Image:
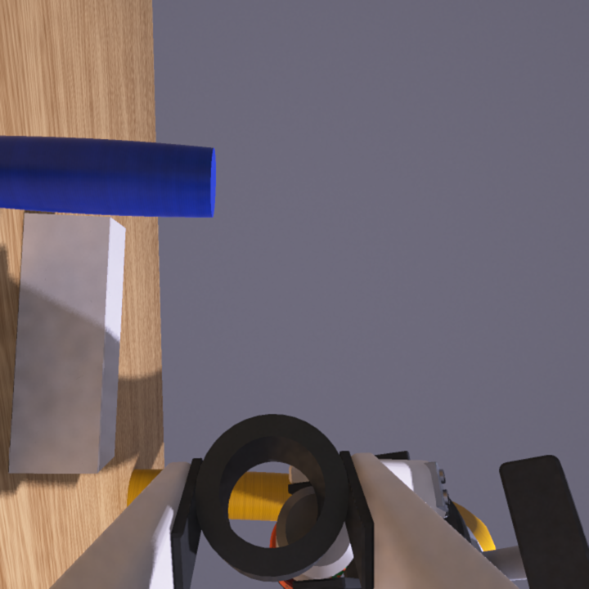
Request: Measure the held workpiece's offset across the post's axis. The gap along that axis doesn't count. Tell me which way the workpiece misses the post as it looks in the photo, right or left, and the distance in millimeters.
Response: Left, 10 millimeters

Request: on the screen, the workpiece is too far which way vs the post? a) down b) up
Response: b

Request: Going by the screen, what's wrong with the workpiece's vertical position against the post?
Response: It's high

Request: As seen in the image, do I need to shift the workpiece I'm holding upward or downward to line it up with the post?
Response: downward
